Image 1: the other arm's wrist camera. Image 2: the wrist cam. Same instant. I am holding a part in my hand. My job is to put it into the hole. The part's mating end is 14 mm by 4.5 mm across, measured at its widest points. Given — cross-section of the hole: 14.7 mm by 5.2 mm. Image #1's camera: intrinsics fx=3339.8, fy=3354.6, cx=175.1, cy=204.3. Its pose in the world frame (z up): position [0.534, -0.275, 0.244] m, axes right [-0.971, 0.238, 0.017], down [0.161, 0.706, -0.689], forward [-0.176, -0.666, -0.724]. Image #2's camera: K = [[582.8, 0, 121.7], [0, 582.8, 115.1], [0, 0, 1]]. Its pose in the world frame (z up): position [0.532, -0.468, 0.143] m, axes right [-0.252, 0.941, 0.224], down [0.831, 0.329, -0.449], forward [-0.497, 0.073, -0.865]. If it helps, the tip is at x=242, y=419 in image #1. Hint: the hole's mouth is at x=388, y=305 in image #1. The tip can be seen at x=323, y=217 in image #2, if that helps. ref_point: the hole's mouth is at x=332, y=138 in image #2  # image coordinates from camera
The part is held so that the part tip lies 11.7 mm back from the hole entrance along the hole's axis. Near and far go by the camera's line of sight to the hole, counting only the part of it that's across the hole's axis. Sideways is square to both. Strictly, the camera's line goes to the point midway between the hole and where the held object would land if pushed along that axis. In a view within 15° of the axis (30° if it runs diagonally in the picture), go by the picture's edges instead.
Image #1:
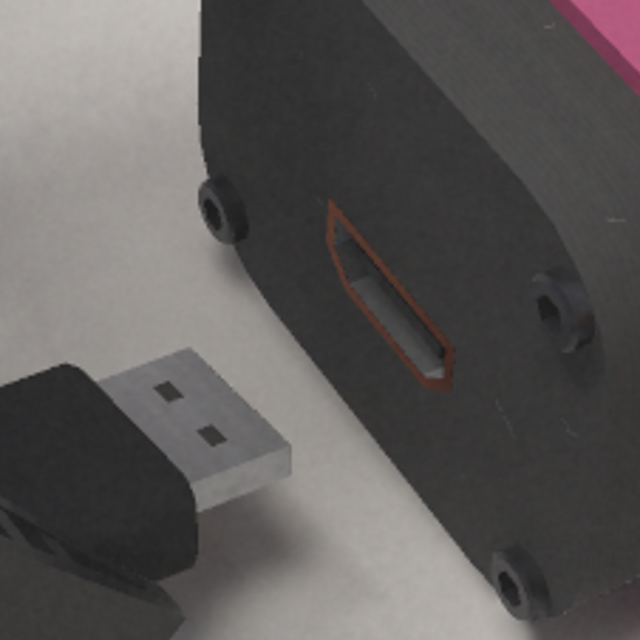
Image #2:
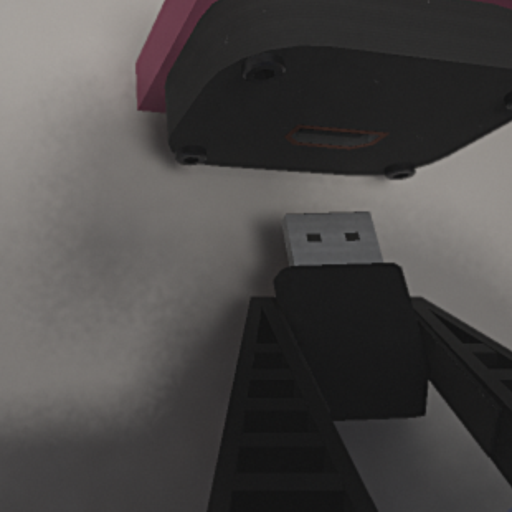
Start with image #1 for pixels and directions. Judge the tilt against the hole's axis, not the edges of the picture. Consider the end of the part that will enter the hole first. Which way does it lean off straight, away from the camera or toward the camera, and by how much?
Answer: Away from the camera, 3°
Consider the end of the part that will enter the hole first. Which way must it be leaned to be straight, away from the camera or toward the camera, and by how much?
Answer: Toward the camera, 3°
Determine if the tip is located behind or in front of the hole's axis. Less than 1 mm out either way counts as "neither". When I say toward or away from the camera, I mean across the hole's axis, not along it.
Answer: Behind
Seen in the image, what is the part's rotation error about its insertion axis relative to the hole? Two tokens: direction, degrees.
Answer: anticlockwise 13
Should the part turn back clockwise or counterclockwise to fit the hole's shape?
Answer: clockwise
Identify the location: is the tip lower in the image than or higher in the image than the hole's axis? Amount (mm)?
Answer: Lower, 3.3 mm
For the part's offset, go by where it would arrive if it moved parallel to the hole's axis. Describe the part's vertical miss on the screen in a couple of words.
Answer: Too far down
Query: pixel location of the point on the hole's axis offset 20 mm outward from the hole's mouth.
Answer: x=145, y=409
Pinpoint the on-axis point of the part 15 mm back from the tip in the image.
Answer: x=59, y=489
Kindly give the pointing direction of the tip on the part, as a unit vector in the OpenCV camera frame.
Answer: [0.86, -0.30, 0.40]
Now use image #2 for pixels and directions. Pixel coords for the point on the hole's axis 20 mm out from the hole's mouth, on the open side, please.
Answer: x=357, y=258
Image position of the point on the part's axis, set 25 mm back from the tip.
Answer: x=359, y=380
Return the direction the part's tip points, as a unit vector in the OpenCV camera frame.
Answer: [-0.03, -0.86, 0.52]
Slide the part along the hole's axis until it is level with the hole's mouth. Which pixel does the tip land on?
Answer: x=311, y=152
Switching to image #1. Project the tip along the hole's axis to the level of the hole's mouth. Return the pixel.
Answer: x=379, y=359
